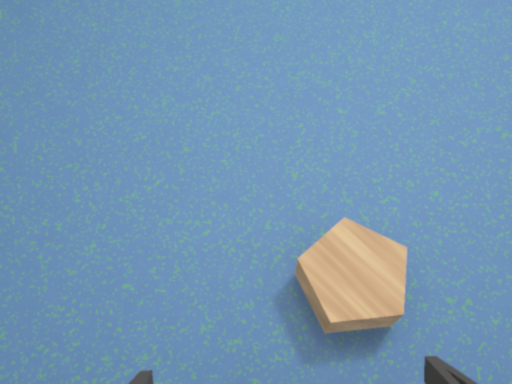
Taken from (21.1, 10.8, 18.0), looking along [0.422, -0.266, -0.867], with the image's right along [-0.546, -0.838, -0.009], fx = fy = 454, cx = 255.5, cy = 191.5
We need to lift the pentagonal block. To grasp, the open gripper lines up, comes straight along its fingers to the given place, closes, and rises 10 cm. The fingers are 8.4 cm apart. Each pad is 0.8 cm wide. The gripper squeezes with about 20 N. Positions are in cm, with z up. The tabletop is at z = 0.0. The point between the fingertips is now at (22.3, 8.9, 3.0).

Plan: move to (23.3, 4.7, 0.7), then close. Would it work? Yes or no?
Yes

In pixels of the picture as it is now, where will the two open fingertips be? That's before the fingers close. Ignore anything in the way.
(252, 302) and (468, 292)

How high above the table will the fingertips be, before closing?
0.7 cm
